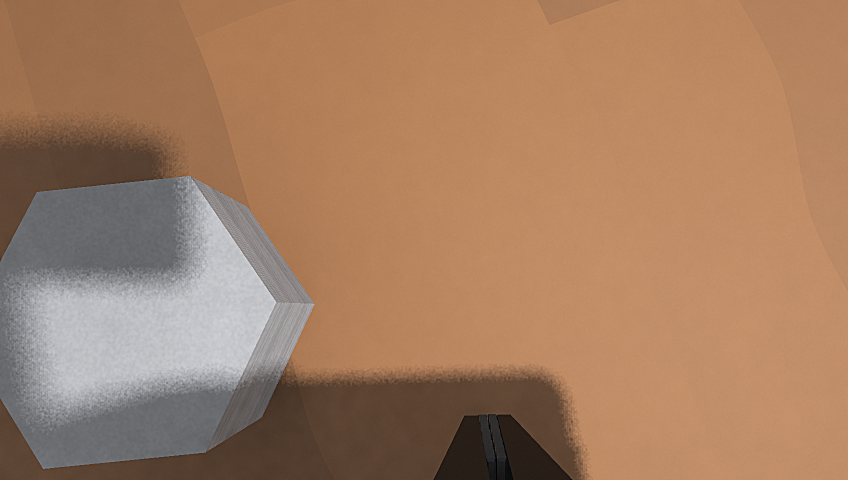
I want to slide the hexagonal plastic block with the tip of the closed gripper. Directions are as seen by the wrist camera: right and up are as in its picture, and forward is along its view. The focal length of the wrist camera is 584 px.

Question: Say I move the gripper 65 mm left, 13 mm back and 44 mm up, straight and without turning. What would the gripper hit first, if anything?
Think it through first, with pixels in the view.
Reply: Path of the gripper's tip: (487, 448) to (154, 246)
Height above the table: 12 mm to 31 mm
After 43 mm, a finger hits the hexagonal plastic block at (266, 321).
Answer: The hexagonal plastic block
